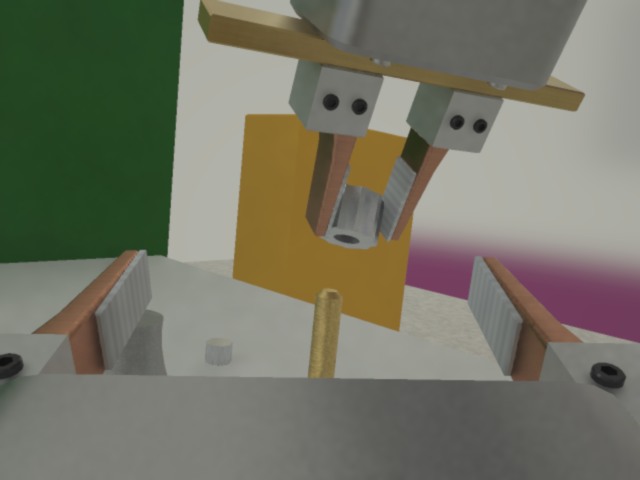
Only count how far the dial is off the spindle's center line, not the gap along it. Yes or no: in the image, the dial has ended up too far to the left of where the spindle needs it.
No

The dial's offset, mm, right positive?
3.5 mm

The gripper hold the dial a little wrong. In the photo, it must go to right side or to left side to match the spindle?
Left side

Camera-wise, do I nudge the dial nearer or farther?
nearer

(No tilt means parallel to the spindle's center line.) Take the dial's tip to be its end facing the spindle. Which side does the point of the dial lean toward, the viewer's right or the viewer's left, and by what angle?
The viewer's left, 5°

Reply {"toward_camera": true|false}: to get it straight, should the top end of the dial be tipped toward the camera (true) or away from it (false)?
{"toward_camera": true}

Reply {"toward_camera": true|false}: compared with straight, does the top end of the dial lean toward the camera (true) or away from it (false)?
{"toward_camera": false}

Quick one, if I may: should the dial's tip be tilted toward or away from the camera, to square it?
Away
